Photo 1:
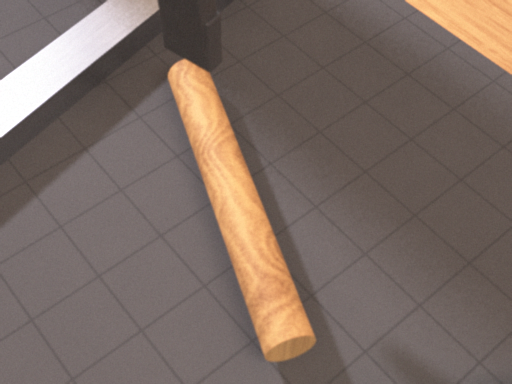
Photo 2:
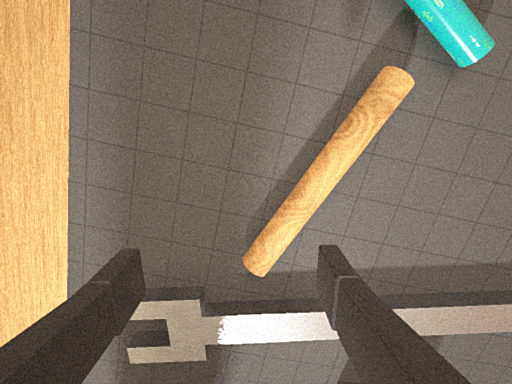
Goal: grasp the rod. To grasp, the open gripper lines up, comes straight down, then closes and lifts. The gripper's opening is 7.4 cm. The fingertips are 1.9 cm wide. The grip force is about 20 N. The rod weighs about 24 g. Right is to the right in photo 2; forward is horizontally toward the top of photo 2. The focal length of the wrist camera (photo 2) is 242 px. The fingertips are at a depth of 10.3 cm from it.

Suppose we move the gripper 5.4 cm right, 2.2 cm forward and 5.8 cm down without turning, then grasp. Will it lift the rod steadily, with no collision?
Yes.

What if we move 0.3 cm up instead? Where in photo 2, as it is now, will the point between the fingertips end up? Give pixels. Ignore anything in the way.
(230, 273)

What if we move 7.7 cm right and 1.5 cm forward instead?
(414, 235)

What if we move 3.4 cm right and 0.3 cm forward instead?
(310, 263)
